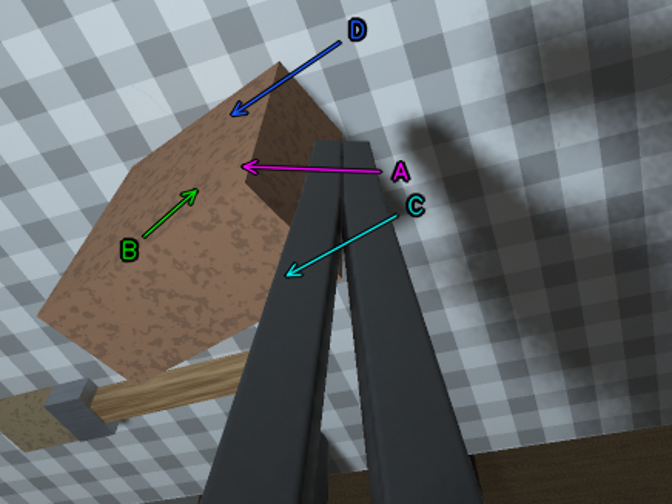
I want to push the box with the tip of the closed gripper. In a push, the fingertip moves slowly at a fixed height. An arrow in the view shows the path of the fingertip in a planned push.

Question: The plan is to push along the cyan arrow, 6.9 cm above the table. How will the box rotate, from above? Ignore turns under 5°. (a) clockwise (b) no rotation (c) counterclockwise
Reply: a

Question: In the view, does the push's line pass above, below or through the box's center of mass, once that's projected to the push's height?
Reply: Below it

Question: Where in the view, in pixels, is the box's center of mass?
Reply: (213, 210)

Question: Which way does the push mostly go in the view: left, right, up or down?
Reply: left
